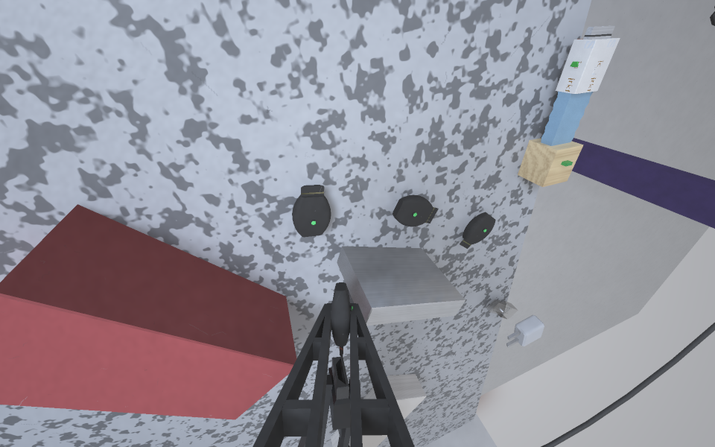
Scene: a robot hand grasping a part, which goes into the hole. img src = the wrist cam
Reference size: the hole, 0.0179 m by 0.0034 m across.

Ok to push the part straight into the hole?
No. Swing the part's tail end 3° to the right and 11° nearer to the camera, pivoting on its leading end. Twist it 10° anticlockwise, as seen from its tail end. Then slide it straight in.
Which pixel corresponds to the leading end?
(341, 350)
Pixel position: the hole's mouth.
(340, 370)
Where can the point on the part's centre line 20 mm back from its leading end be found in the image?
(341, 312)
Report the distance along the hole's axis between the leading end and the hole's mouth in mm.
12.8 mm
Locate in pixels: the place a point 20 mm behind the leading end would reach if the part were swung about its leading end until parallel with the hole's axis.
(343, 316)
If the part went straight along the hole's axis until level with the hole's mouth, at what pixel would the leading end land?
(340, 370)
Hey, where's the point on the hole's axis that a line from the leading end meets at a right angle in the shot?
(340, 350)
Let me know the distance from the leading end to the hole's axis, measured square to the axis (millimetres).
0.3
